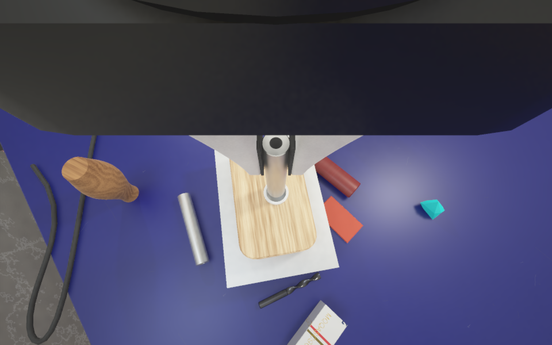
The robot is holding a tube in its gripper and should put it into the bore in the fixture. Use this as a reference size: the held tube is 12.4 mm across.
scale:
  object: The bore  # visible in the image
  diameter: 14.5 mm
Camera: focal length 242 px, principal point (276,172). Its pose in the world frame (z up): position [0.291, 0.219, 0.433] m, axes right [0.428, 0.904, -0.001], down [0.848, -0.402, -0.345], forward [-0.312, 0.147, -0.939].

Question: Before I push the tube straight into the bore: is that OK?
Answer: Yes. It's lined up and straight, so guide it straight in.

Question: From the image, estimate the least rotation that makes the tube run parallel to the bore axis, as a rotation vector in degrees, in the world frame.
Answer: [0, 0, 0]

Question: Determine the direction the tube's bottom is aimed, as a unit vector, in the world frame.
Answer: [0.00, 0.00, -1.00]

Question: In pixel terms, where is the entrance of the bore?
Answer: (276,191)

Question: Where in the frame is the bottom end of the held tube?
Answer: (276,188)

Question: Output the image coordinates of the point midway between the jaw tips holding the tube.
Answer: (276,163)

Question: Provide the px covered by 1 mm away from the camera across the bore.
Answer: 1.3

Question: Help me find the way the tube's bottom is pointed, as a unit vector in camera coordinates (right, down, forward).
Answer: [0.00, 0.35, 0.94]

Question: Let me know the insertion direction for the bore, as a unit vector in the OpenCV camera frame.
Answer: [0.00, 0.35, 0.94]

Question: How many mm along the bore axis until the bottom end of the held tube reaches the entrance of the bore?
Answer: Hard to tell from this far: about 0 to 11 mm. A closer look would settle it.

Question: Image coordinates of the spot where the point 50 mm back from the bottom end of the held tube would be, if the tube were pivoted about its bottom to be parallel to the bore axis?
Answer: (276,160)

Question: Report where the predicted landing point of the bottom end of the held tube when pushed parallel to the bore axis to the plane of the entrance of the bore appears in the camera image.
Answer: (276,191)
